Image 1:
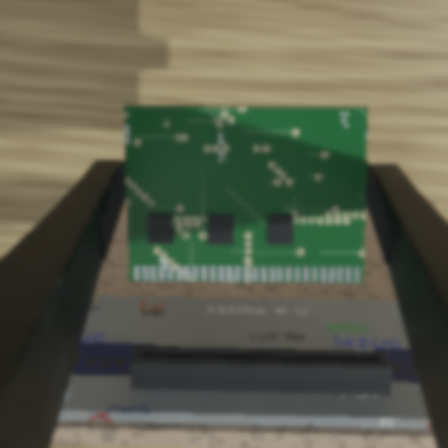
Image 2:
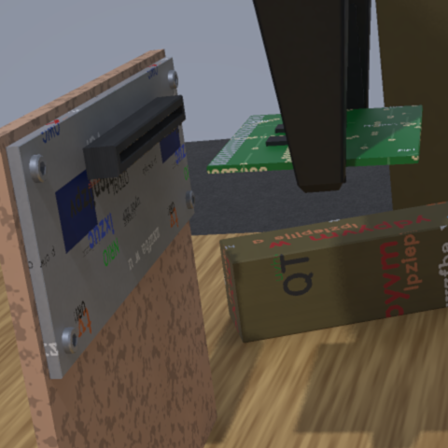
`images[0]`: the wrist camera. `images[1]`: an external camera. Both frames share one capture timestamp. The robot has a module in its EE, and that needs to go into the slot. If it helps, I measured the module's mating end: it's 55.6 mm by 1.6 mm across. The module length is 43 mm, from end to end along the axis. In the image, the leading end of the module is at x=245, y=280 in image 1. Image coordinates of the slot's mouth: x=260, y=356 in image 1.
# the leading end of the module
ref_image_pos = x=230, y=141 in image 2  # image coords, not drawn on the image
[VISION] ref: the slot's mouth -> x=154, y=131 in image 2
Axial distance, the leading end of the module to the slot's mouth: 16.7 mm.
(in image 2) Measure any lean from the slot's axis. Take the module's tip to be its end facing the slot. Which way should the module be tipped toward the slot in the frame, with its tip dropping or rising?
dropping

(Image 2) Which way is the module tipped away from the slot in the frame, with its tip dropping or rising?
rising

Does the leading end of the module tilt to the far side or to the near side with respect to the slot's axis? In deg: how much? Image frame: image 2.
1° to the near side

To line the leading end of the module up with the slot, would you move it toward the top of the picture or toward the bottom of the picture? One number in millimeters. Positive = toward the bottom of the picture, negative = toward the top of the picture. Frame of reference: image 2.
-4.0

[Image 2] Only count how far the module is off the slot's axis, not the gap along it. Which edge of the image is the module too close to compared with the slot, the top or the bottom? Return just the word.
bottom

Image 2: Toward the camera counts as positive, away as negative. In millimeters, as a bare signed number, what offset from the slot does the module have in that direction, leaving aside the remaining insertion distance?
-4.4

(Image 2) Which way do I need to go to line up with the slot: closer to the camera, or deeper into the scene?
Closer to the camera.
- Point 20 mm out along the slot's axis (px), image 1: x=261, y=279
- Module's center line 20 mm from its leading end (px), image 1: x=245, y=201
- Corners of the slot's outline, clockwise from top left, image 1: x=144, y=351, x=376, y=356, x=378, y=361, x=143, y=356
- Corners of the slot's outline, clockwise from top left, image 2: x=120, y=153, x=181, y=105, x=182, y=113, x=121, y=162
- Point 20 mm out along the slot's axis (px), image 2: x=239, y=123
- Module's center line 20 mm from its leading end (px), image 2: x=316, y=136
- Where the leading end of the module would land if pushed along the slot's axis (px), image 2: x=161, y=148
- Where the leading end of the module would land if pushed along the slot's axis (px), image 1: x=245, y=342
